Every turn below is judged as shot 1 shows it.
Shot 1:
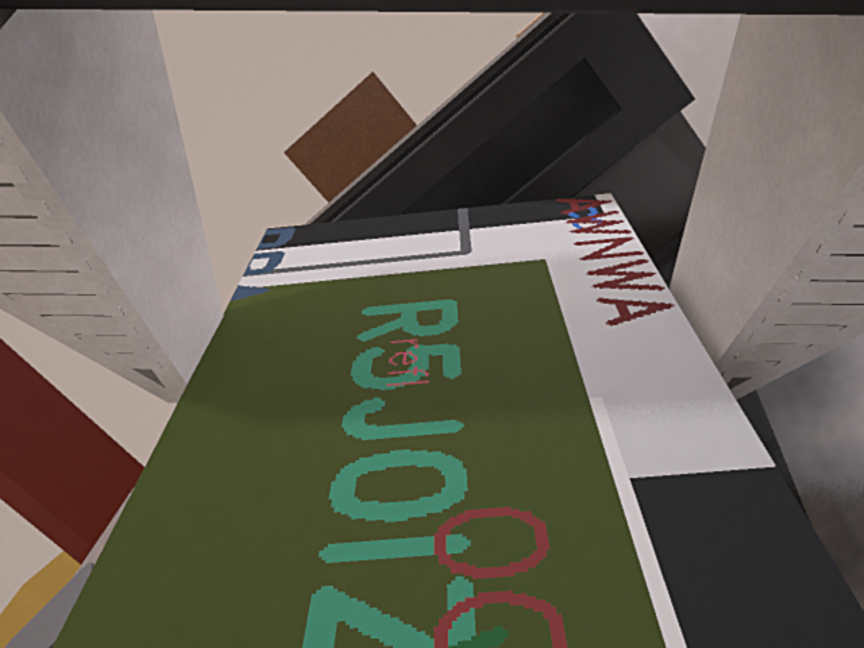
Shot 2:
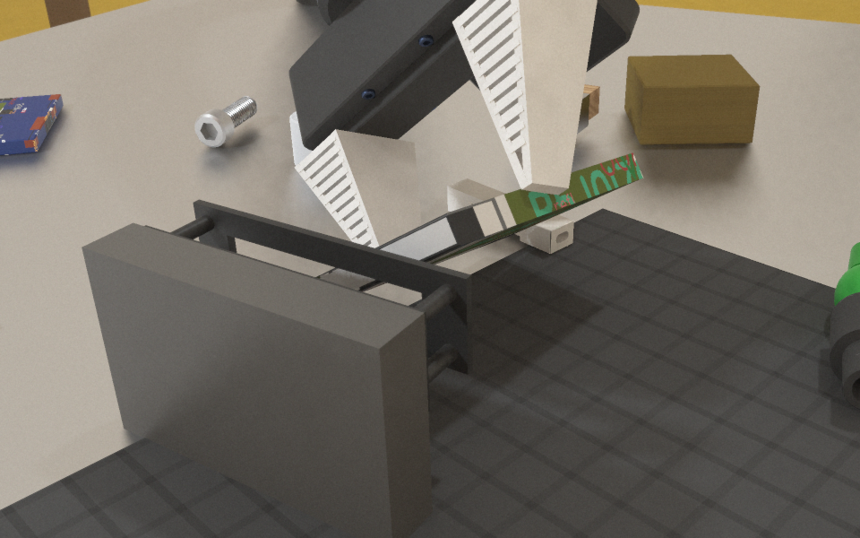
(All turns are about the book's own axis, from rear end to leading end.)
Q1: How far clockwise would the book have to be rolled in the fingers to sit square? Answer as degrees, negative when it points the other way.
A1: 7
